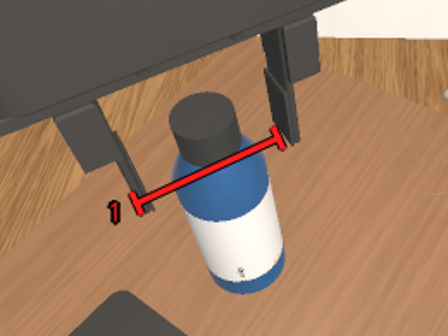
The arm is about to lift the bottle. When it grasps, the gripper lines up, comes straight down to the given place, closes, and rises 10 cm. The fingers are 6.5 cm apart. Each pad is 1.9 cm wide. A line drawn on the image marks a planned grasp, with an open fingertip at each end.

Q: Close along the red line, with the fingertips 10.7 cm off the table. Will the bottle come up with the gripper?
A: No
